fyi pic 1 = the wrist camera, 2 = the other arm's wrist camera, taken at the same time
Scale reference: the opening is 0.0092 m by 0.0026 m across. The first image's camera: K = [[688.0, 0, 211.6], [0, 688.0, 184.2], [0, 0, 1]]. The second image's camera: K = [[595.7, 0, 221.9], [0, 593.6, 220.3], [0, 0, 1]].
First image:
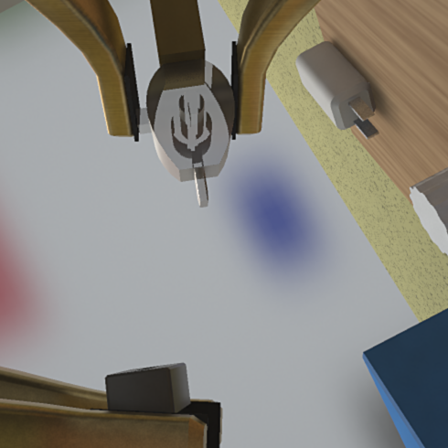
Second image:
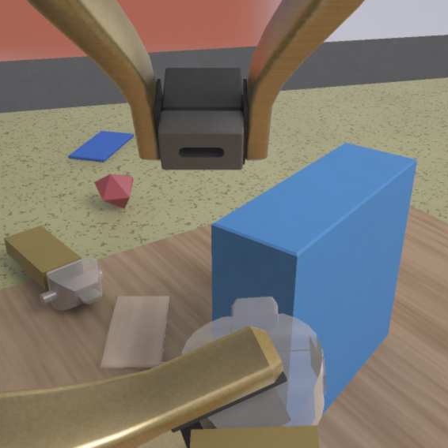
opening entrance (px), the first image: (147, 368)
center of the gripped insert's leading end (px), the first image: (204, 204)
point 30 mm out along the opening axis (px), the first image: (128, 192)
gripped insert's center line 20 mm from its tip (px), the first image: (188, 103)
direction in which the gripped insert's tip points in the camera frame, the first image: [0.16, 0.97, -0.20]
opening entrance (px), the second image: (201, 152)
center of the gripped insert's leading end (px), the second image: (254, 300)
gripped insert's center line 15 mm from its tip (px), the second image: (255, 372)
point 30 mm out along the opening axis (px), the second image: (197, 269)
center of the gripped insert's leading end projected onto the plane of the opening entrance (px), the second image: (249, 193)
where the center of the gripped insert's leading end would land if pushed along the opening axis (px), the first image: (224, 356)
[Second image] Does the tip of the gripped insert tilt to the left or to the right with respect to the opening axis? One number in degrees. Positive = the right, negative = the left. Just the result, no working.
2
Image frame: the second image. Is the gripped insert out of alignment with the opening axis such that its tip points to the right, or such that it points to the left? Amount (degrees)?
2° right
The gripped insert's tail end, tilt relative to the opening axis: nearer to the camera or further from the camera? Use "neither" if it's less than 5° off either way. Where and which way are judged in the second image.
neither
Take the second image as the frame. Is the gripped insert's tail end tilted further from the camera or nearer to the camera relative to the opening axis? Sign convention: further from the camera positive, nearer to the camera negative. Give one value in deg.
-1
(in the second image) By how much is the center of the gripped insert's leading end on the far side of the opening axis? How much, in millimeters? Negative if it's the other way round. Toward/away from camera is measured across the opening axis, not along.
11.9
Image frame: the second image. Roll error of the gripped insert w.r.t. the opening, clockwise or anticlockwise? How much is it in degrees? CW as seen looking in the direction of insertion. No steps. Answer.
8° anticlockwise
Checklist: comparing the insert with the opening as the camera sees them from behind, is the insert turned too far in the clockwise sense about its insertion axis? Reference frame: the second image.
No
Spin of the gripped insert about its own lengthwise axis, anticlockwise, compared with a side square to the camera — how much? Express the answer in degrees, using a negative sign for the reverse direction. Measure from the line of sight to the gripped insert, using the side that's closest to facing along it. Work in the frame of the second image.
5
